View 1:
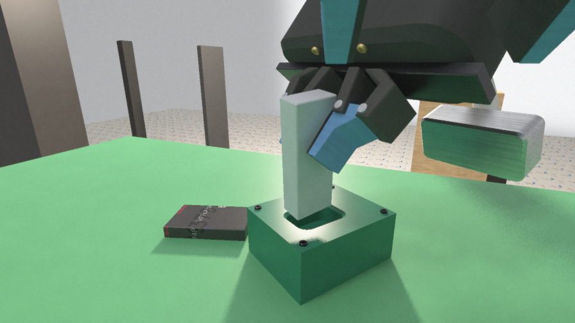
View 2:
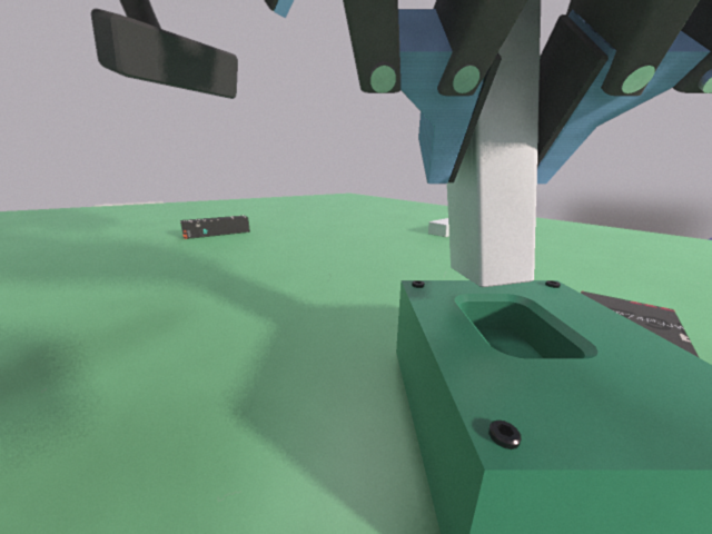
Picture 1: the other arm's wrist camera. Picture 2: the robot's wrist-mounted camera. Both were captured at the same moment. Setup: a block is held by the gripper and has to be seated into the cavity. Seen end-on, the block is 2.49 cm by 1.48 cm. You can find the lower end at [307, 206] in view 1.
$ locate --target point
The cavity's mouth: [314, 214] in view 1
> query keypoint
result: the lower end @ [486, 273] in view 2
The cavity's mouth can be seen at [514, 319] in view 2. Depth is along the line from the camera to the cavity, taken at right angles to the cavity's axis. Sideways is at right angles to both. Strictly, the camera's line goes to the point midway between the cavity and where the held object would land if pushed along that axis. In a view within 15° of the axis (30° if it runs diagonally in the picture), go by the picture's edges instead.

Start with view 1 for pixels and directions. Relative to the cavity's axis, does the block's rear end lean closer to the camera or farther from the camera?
Closer
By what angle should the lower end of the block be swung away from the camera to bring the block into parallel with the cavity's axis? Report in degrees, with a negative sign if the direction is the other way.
-10
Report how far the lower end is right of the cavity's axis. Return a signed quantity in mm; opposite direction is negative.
-4.3
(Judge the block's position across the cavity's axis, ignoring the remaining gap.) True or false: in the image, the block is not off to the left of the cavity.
False
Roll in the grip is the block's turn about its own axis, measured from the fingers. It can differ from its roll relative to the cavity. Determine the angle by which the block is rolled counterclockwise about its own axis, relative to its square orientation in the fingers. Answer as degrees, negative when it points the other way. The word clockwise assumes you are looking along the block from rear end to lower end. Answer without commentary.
0
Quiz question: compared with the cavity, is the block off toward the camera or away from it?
Toward it
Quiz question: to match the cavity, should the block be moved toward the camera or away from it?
Away from it
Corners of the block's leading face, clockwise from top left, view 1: [284, 208], [316, 194], [331, 205], [298, 220]
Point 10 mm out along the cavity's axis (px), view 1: [315, 200]
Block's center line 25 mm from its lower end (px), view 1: [308, 169]
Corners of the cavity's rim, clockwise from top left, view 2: [456, 296], [521, 296], [598, 353], [503, 353]
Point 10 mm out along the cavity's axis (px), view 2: [521, 287]
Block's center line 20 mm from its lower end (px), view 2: [485, 207]
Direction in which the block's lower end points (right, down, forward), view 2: [0.13, 0.96, 0.24]
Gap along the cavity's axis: 10.5 mm
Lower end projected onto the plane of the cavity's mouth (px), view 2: [481, 304]
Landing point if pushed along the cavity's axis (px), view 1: [307, 222]
